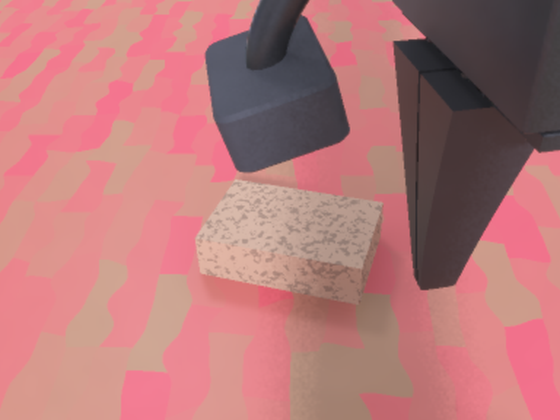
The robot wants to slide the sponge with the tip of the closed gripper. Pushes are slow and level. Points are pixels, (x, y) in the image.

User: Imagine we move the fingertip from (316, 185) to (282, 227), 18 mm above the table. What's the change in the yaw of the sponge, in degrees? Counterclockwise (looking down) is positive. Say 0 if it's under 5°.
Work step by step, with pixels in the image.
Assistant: In the image, it goes mostly down.
The center of mass is at (292, 237).
The push's line passes left of the center of mass.
Pushing down, left of the center of mass, turns it counterclockwise.
Answer: 25
